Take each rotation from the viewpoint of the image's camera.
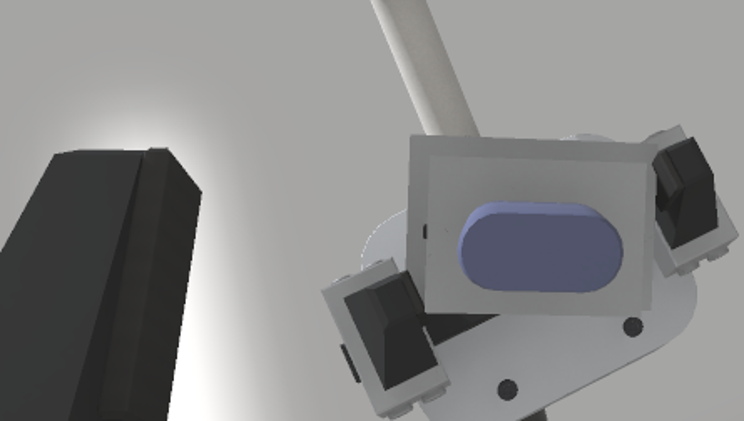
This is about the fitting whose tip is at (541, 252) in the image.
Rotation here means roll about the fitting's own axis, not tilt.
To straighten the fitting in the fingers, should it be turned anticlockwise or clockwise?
anticlockwise
